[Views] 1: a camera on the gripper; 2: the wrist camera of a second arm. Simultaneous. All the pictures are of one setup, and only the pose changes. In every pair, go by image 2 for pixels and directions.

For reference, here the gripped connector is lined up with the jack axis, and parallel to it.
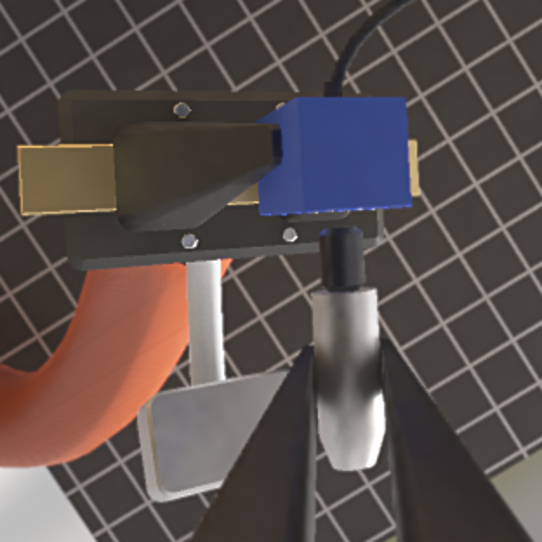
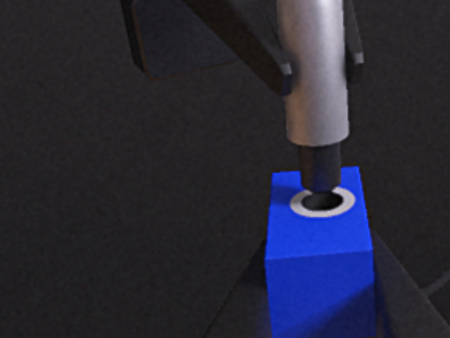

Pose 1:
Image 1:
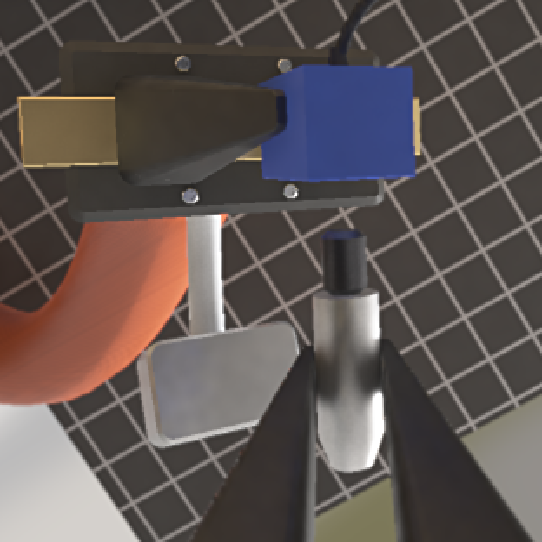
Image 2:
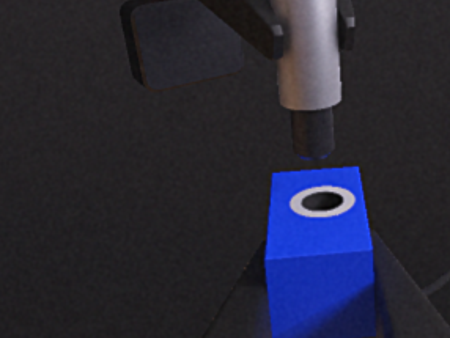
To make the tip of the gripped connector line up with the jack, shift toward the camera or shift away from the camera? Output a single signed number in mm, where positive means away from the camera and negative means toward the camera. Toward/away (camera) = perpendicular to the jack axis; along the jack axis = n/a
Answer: -3

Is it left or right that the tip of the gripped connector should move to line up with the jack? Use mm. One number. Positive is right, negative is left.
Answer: +1

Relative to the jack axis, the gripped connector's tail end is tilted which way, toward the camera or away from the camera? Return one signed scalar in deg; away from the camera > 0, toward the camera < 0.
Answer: 0

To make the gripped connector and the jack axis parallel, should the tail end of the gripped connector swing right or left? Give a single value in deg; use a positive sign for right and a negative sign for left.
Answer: 0
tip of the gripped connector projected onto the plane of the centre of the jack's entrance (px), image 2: (317, 196)

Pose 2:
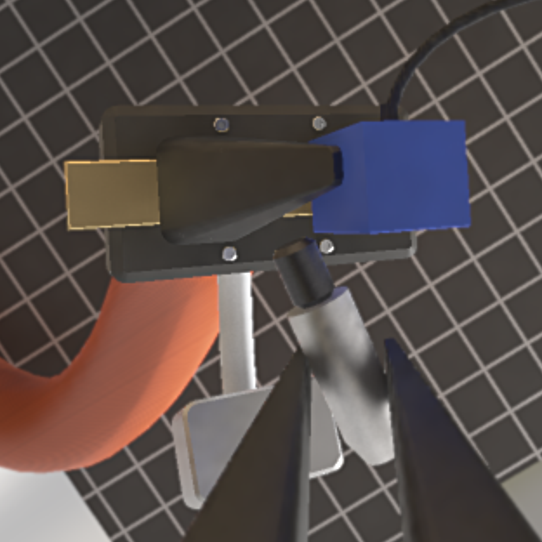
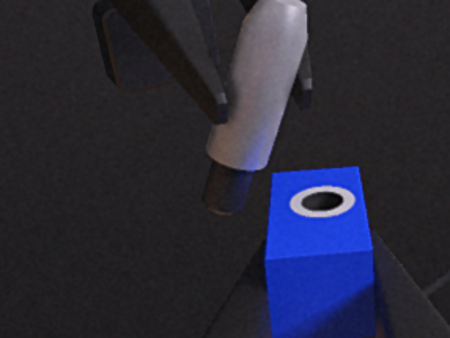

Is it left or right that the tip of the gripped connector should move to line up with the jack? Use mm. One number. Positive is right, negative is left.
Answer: +24

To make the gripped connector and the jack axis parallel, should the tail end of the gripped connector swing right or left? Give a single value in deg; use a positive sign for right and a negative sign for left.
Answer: -21
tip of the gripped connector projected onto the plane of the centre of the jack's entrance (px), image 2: (221, 212)

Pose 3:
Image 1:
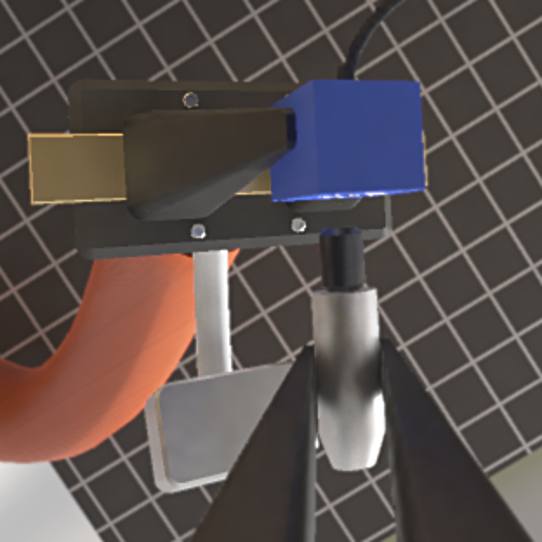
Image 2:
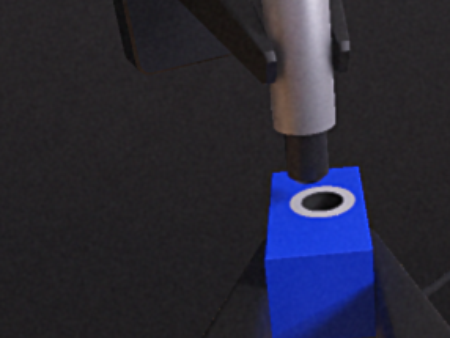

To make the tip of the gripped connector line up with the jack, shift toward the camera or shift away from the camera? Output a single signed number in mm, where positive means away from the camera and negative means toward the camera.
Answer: +1

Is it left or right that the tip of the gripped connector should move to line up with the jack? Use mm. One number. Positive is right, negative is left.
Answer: +3

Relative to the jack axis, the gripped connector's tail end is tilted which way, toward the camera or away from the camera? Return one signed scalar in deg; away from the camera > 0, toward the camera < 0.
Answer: 0

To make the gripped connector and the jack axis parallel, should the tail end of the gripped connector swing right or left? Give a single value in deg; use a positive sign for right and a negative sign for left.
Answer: 0
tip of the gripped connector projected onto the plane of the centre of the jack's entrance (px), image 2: (310, 204)
